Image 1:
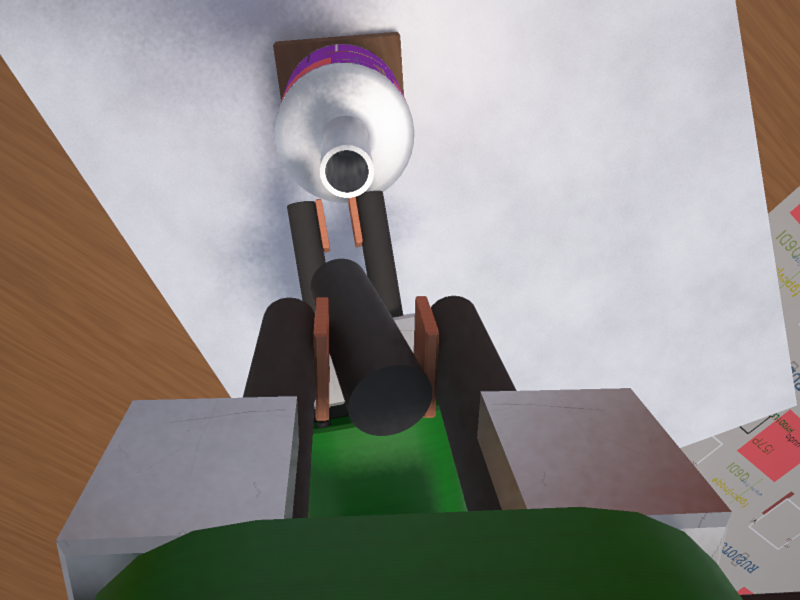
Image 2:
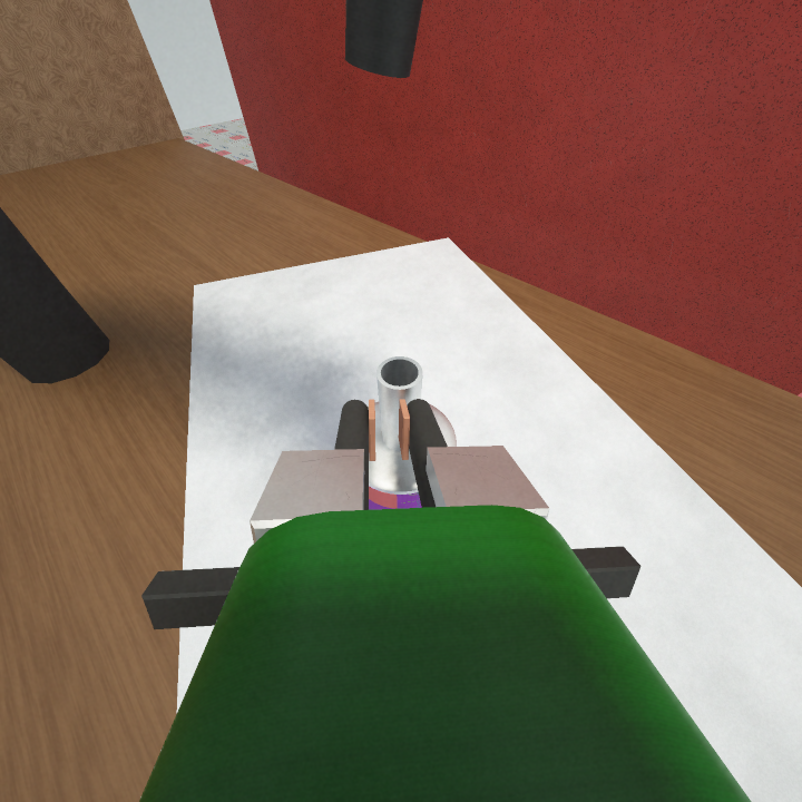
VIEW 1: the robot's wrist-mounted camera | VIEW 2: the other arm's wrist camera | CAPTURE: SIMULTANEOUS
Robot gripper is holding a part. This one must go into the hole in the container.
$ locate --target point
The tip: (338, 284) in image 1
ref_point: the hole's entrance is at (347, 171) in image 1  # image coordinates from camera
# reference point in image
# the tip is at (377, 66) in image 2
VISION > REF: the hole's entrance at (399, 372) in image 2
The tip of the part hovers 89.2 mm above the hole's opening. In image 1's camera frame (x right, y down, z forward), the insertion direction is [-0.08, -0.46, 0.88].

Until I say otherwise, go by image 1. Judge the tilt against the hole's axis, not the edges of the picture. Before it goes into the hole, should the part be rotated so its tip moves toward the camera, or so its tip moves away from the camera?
It should be rotated so its tip moves away from the camera.

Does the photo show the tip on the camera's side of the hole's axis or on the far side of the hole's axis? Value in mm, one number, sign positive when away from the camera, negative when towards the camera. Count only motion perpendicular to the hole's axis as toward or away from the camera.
0

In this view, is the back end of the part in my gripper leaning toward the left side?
No
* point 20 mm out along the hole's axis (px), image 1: (347, 189)
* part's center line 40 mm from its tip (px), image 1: (383, 383)
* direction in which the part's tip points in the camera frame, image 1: [-0.28, -0.48, 0.83]
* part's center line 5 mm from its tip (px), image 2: (381, 31)
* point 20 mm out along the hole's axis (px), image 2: (398, 333)
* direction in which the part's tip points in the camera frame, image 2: [-0.19, 0.59, 0.79]
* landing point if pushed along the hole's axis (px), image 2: (391, 372)
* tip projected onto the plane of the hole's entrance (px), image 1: (337, 172)
